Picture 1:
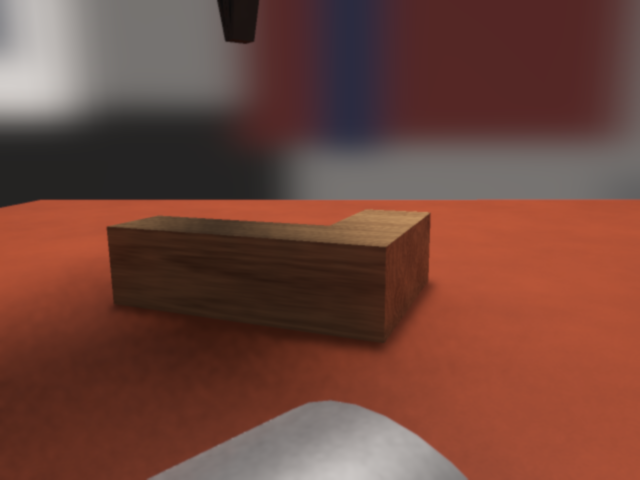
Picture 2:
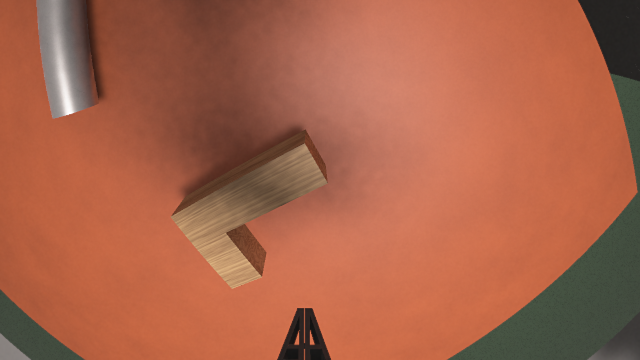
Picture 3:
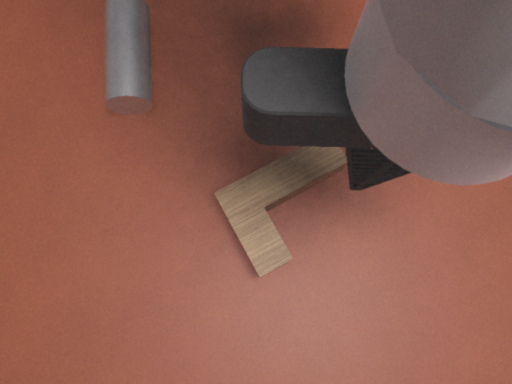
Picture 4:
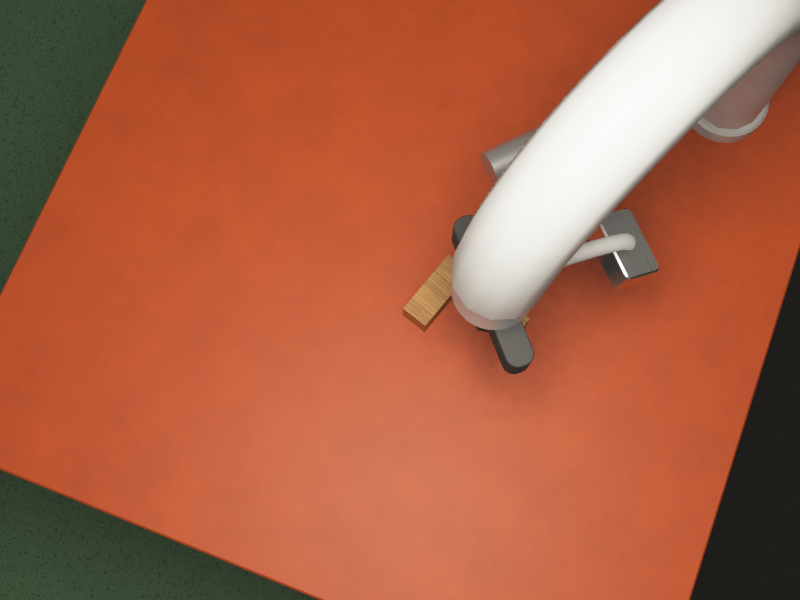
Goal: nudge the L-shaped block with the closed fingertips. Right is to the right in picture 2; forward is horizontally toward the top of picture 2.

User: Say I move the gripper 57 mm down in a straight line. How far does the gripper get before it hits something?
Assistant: All the way
